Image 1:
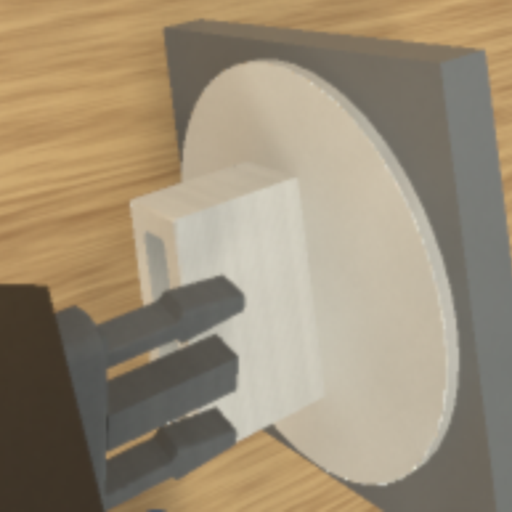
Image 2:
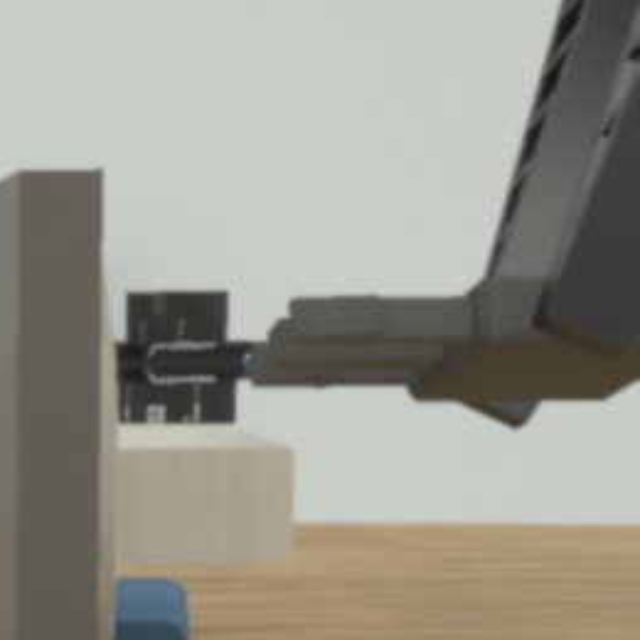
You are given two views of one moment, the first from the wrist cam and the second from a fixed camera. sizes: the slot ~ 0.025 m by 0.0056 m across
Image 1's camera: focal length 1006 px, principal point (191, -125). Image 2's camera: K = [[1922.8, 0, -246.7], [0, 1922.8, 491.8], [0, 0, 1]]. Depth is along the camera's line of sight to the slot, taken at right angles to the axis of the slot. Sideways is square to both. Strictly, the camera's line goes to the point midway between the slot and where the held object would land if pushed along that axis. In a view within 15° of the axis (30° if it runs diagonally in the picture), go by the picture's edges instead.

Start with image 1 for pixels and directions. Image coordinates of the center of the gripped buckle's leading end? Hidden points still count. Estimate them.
(229, 360)
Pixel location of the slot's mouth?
(165, 324)
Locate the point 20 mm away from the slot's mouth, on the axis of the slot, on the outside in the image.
(31, 380)
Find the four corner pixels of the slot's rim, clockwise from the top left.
(143, 229), (164, 239), (187, 422), (166, 407)
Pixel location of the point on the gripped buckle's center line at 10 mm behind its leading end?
(160, 391)
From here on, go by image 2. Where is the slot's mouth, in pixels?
(260, 489)
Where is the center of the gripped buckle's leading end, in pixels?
(271, 344)
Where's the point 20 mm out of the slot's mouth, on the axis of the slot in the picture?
(437, 488)
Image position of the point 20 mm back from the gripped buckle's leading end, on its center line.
(450, 343)
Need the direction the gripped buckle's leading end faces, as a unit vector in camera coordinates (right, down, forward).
[-1.00, 0.00, 0.04]
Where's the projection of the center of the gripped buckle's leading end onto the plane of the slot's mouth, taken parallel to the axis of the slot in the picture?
(265, 344)
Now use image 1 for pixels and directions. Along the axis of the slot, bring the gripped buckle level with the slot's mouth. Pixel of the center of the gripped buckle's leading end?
(233, 358)
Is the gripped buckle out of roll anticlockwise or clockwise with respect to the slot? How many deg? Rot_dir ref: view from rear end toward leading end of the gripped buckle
clockwise, 17 deg
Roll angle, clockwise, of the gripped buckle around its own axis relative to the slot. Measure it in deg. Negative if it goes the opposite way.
17
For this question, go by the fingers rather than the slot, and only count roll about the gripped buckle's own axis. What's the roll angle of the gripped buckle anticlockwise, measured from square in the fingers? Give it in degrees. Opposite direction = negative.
0
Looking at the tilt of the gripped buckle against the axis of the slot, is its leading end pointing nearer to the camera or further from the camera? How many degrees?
0 deg
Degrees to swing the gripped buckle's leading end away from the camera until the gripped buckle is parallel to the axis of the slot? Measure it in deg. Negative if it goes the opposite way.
0
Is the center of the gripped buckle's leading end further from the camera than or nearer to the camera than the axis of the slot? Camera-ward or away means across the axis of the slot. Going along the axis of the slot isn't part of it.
nearer
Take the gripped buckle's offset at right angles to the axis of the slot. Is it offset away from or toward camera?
Toward
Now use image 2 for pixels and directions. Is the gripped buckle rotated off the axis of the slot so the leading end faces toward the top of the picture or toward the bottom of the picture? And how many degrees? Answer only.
0 deg
